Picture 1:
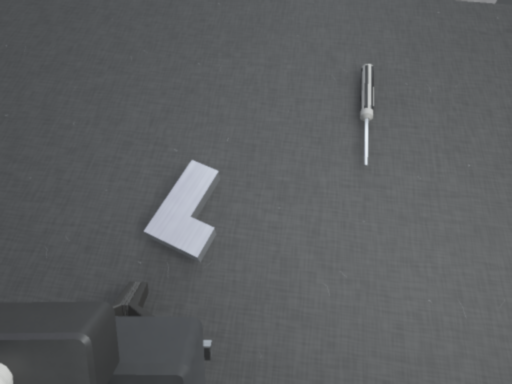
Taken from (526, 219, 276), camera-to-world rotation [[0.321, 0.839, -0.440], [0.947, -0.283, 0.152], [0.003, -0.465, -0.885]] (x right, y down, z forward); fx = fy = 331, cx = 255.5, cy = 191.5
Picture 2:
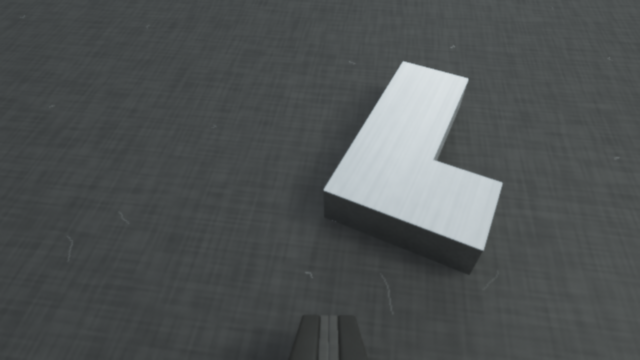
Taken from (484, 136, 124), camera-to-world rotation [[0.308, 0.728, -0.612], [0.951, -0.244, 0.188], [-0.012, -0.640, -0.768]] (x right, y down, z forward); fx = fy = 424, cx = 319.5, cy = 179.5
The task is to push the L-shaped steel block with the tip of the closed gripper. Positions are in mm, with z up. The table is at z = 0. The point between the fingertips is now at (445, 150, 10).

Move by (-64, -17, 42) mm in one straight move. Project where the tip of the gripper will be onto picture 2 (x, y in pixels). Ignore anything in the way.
(195, 80)

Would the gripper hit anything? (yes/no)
no

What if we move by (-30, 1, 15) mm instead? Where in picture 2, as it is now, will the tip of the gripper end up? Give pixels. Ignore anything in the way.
(299, 215)
